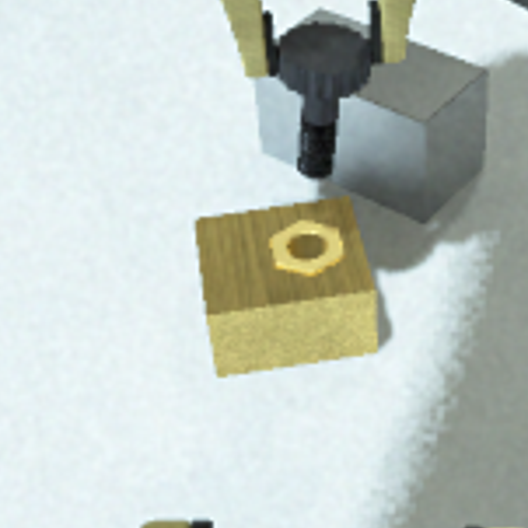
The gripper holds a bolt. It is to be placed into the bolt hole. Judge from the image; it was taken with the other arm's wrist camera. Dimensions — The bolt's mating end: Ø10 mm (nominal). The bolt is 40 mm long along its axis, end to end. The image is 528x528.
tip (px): (315, 169)
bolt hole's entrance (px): (306, 245)
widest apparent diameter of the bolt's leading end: 35 px
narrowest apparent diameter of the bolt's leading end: 22 px
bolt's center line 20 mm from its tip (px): (320, 110)
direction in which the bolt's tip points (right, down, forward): [-0.08, 0.65, 0.76]
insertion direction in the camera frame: [0.03, 0.66, 0.75]
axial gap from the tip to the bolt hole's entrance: 25.4 mm
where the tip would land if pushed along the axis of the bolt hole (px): (320, 238)

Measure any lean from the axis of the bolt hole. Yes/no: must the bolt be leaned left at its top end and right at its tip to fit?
yes

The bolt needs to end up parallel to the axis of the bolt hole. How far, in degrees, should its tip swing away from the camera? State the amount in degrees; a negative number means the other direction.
-1

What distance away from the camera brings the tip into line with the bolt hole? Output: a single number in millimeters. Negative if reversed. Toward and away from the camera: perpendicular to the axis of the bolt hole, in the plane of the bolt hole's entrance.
-2.2

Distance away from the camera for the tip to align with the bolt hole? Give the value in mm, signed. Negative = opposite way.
-2.2
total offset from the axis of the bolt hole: 4.5 mm
